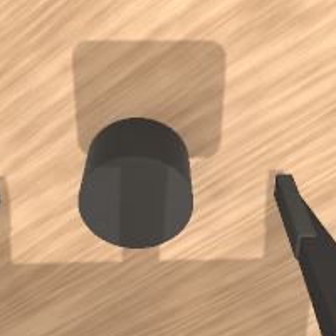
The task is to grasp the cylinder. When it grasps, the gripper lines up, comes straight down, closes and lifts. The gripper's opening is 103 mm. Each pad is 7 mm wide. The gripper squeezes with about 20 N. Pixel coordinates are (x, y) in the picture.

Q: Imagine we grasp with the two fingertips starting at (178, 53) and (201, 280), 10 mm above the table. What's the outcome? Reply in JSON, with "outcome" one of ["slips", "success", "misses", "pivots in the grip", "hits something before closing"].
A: {"outcome": "slips"}
